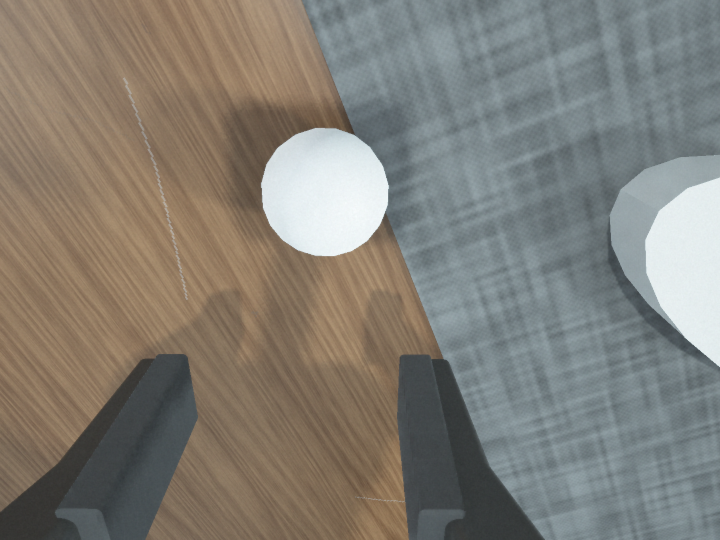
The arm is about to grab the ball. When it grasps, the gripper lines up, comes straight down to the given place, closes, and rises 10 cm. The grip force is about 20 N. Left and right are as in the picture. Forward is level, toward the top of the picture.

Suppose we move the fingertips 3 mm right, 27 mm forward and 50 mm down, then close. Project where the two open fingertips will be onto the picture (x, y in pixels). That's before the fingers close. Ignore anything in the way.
(245, 199) and (400, 199)

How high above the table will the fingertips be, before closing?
21 mm

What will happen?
It's held firmly, and lifts cleanly.

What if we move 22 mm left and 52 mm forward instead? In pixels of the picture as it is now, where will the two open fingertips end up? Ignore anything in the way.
(21, 141) and (278, 141)

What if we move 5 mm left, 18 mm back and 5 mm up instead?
(175, 467) and (374, 468)
